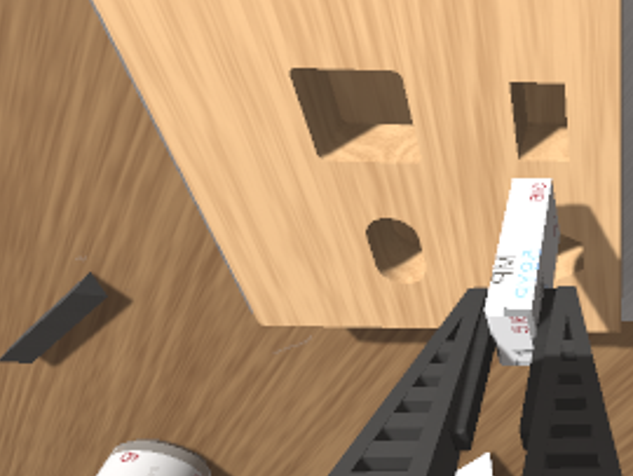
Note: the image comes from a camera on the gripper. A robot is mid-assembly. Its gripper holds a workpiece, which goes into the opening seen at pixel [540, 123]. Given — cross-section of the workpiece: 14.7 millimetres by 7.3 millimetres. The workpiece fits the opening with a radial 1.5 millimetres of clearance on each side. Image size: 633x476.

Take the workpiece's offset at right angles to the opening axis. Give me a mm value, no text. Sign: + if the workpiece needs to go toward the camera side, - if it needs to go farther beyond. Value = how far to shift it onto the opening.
13

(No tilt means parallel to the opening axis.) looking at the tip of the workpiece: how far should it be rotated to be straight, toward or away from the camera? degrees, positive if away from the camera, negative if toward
+3°

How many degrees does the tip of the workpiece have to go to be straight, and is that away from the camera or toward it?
3°, away from the camera

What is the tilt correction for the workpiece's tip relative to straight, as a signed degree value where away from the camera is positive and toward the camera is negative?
+3°

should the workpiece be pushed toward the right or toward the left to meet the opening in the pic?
toward the left

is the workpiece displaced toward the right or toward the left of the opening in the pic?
toward the right
